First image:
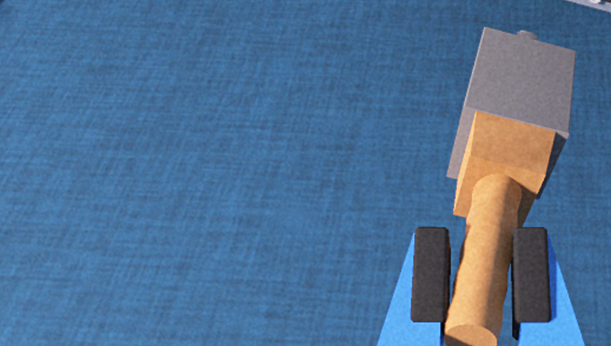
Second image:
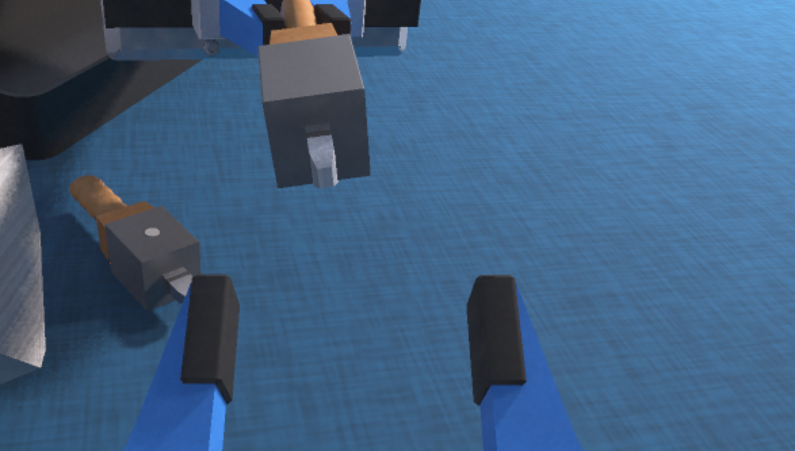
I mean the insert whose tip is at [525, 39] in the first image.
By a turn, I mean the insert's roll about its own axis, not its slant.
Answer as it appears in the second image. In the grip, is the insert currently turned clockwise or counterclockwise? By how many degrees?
counterclockwise, 11 deg
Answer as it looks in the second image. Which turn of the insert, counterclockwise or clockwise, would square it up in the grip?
clockwise
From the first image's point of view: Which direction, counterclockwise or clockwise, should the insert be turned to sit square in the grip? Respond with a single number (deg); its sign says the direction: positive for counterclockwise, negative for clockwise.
+11
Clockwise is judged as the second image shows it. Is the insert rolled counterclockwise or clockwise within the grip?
counterclockwise
